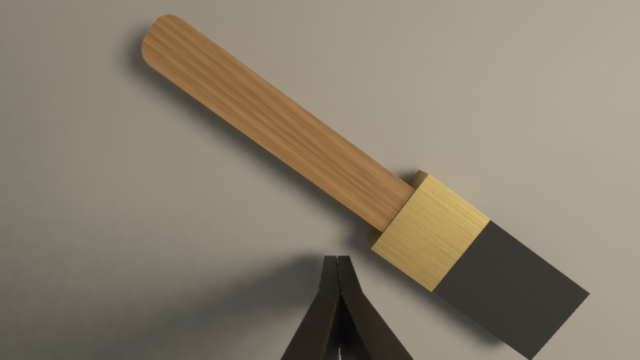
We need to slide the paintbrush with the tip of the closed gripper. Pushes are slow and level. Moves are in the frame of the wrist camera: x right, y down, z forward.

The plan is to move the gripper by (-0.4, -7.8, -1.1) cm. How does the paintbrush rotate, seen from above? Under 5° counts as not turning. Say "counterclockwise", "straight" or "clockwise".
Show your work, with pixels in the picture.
The push goes from (336, 283) to (326, 52).
In the picture, it goes mostly up.
The center of mass is at (386, 201).
The push's line passes left of the center of mass.
Pushing up, left of the center of mass, turns it clockwise.
Answer: clockwise
